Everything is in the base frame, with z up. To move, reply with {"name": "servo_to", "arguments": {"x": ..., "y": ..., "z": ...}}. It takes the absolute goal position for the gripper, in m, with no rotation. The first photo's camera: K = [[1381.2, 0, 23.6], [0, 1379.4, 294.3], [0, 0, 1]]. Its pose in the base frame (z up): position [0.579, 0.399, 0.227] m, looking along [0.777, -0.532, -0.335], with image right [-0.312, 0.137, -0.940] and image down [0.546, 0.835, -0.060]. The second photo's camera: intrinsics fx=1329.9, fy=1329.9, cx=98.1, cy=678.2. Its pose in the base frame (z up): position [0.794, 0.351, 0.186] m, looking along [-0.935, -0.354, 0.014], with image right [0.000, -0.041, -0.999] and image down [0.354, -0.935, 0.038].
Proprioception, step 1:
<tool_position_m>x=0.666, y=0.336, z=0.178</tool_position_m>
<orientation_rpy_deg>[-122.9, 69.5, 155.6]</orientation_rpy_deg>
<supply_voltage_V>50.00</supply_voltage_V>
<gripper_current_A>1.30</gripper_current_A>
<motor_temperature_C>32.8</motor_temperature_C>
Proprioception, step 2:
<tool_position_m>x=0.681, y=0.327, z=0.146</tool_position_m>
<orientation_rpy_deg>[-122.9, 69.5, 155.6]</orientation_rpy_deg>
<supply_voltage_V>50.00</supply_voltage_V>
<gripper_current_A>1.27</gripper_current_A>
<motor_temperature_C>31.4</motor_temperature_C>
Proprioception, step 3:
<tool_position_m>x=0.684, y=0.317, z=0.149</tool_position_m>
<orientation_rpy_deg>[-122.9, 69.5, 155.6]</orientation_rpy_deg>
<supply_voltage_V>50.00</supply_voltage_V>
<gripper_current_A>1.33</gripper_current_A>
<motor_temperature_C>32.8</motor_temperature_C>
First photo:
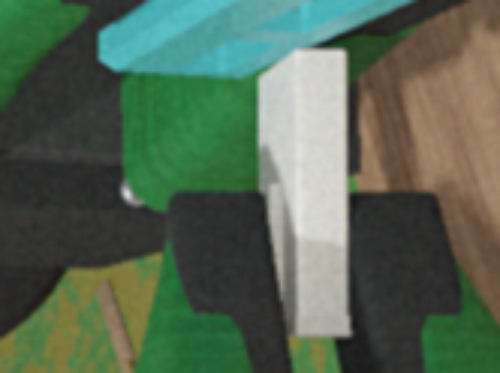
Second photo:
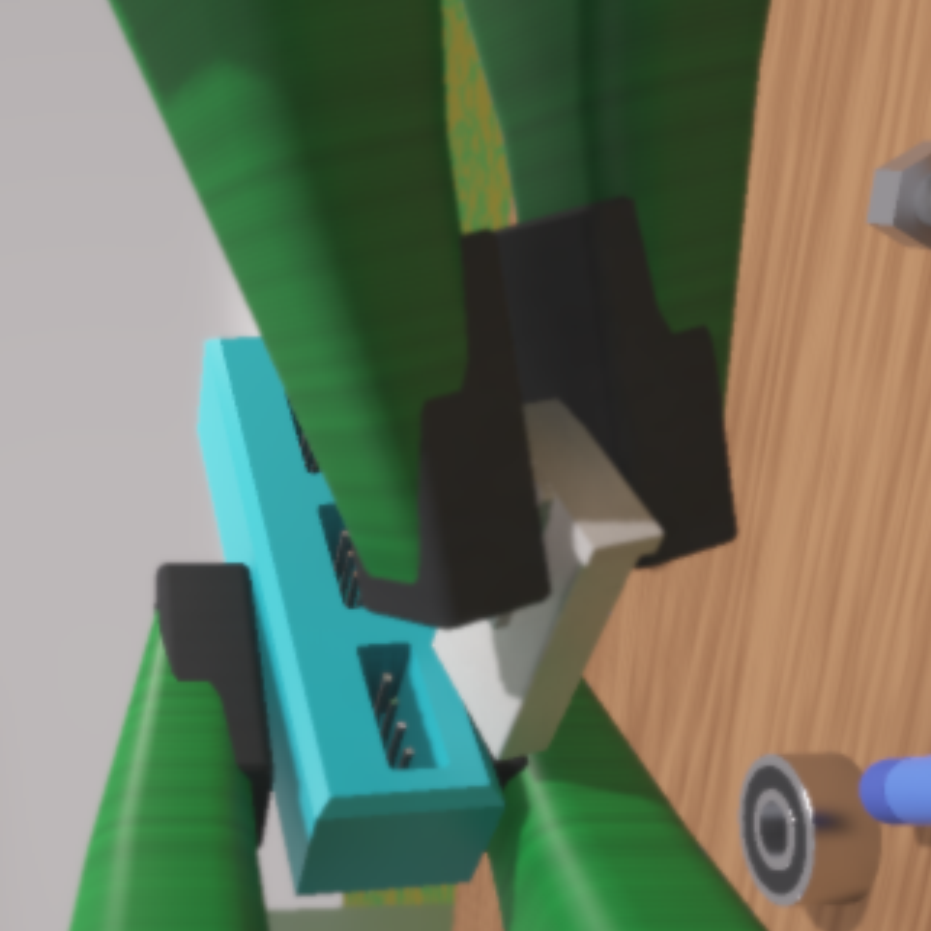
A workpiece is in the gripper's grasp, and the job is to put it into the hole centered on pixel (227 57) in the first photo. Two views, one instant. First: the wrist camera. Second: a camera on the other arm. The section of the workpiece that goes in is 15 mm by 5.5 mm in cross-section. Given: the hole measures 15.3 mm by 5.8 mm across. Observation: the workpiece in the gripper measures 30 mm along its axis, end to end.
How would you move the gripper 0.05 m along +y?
{"name": "servo_to", "arguments": {"x": 0.684, "y": 0.367, "z": 0.149}}
